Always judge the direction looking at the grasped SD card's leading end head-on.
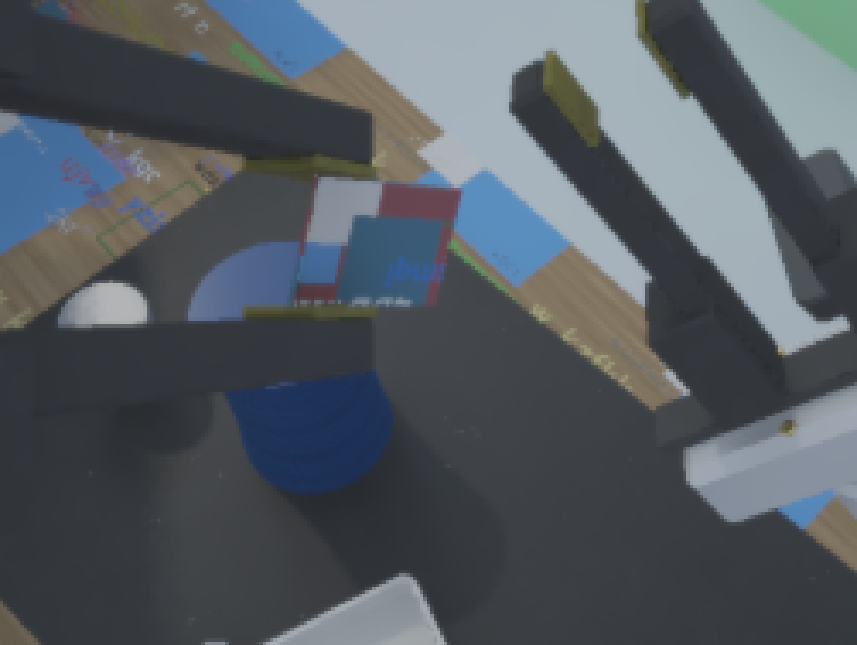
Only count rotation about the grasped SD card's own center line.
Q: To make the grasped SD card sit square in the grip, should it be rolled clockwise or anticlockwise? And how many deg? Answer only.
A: 21° clockwise
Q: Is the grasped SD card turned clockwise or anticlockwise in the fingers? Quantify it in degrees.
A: 21° anticlockwise
